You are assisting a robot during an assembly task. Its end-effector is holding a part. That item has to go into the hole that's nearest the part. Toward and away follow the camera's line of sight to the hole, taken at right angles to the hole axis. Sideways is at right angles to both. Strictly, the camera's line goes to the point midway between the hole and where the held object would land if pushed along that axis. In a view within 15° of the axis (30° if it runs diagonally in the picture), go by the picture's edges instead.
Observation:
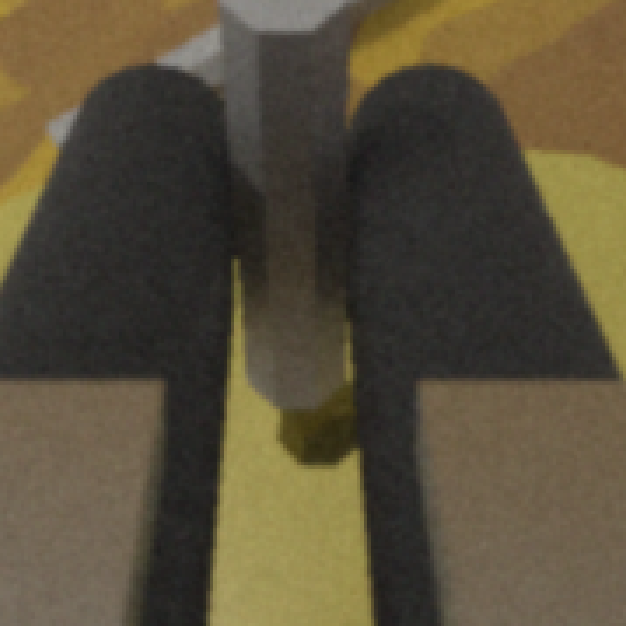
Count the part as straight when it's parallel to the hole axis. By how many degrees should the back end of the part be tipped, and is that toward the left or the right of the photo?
13°, toward the left.

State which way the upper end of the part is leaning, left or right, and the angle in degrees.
Right, 13 degrees

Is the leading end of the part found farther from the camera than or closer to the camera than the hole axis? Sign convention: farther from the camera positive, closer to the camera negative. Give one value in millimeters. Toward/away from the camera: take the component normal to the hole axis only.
-5.0

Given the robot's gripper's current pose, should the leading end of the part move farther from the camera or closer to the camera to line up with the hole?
Farther
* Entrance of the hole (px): (323, 421)
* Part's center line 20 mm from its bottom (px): (291, 213)

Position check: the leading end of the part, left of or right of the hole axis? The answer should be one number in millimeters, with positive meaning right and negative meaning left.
0.4
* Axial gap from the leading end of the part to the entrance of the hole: 18.6 mm
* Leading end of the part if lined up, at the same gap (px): (261, 314)
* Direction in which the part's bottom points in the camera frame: [0.02, 0.68, 0.74]
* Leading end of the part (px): (295, 362)
